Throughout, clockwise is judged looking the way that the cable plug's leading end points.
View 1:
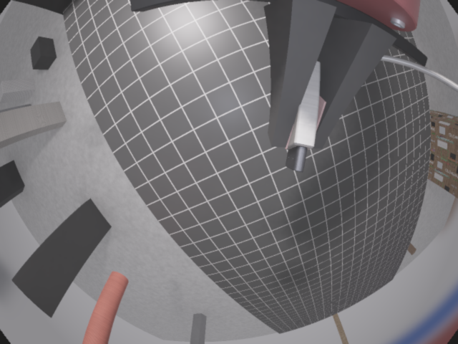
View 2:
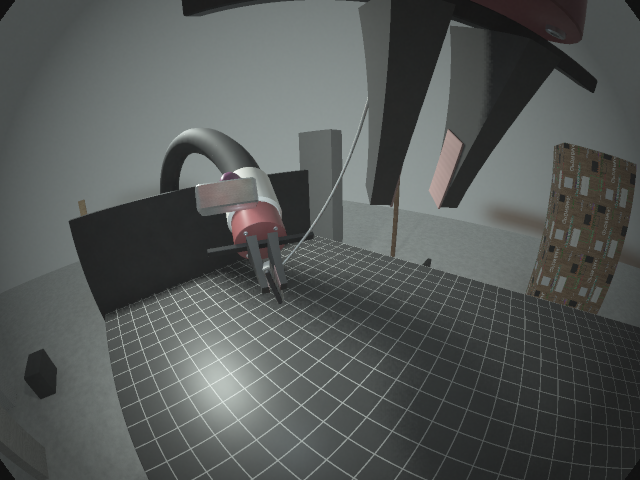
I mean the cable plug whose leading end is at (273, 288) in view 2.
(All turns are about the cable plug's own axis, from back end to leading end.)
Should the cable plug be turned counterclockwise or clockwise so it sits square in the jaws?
Counterclockwise
